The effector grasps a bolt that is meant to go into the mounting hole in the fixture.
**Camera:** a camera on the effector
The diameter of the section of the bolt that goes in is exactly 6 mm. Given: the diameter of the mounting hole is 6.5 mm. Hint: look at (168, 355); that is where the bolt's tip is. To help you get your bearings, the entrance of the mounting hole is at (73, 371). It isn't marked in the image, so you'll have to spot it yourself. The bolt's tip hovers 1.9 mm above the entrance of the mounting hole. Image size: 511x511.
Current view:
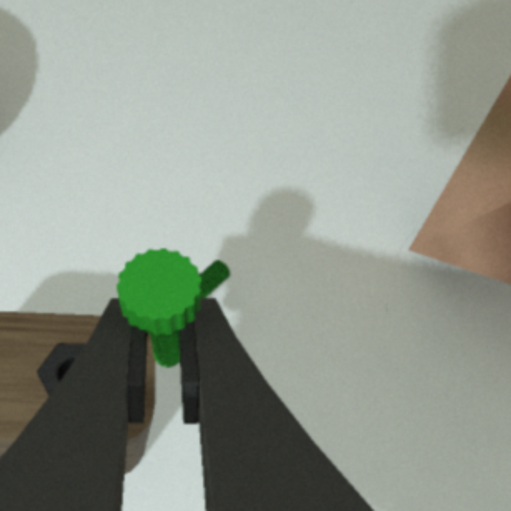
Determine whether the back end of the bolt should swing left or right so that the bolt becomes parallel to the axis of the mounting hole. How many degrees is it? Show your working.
Bottom at (168, 355)
20 mm back along its center line: (161, 305)
If it were straight, that would be at (180, 305)
The difference has a component of 18.2 px left
At about 5.59 px/mm, that's 18.2 / 5.59 = 3.3 mm
Its back end leans asin(3.3 / 20) = 9° that way, so its bottom points right
=> 9° right

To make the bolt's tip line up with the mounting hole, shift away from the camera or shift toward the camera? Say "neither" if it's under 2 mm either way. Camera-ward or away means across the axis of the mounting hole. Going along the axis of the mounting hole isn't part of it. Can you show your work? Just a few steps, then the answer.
Bottom at (168, 355), mounting hole at (73, 371)
Gap along the axis ≈ 1.9 mm
Pushed straight in, it lands at (167, 359)
Its miss has a component of 21.5 px away from the camera
Scale that way ≈ 4.43 px/mm
Offset = 21.5 / 4.43 = 4.9 mm
=> Toward
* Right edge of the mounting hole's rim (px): (89, 373)
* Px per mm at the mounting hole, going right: 4.9
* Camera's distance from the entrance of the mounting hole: 13.5 cm
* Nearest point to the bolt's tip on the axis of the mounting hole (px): (73, 367)
